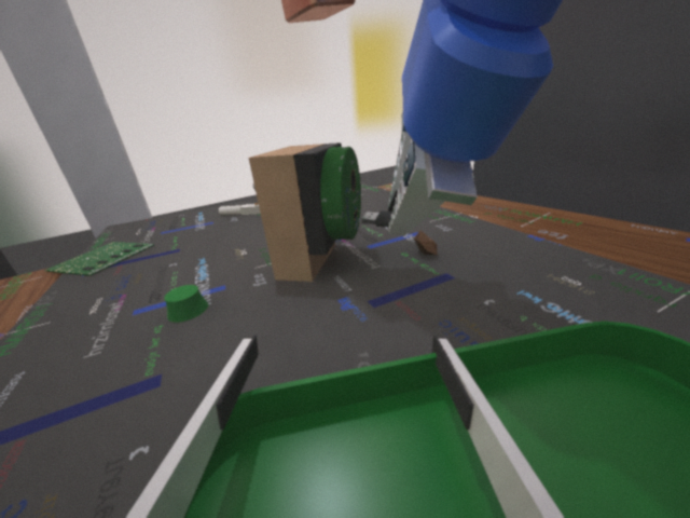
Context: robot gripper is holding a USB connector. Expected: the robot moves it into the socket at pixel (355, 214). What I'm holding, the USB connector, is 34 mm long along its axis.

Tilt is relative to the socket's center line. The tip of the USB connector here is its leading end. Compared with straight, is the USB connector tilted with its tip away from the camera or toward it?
It's tilted with its tip away from the camera.

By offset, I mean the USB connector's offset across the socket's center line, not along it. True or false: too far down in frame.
True

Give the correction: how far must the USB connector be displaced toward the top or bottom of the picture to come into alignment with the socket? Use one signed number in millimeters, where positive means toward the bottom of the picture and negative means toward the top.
-2.6 mm

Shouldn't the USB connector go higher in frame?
Yes
